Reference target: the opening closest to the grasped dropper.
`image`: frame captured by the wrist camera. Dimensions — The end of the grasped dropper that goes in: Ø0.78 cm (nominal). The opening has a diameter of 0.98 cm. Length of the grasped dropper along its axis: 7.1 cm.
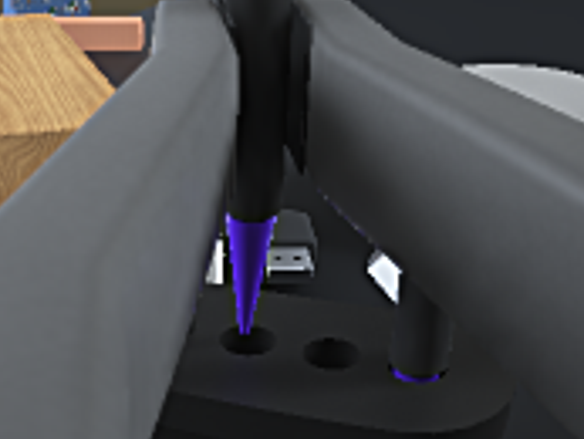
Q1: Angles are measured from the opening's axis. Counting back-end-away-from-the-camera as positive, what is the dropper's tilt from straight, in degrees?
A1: -5 degrees
